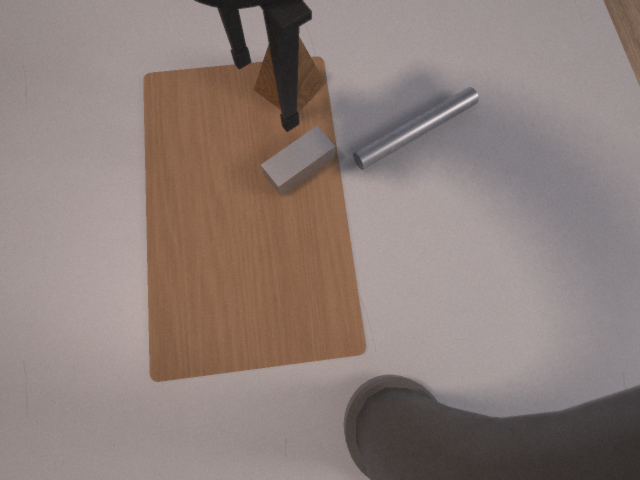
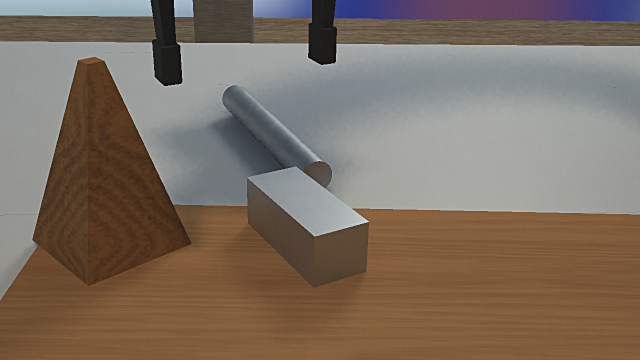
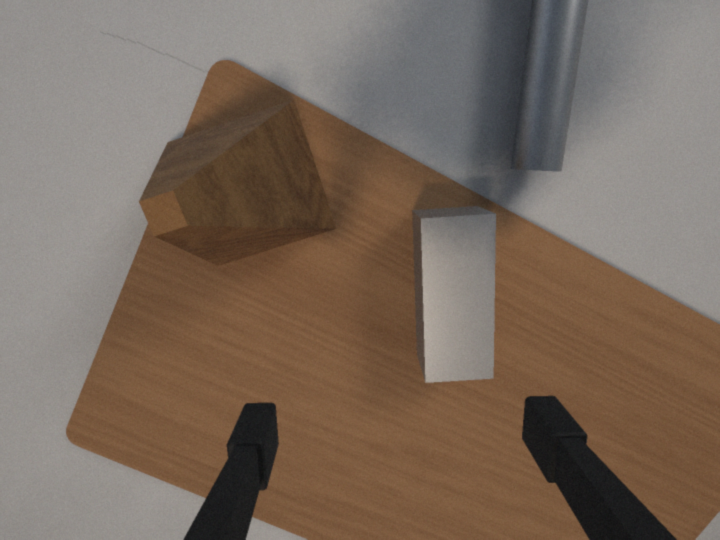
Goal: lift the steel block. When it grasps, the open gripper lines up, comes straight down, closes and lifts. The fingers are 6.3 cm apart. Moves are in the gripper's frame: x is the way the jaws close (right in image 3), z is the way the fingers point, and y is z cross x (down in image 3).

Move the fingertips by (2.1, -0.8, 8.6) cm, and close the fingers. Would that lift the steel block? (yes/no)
yes
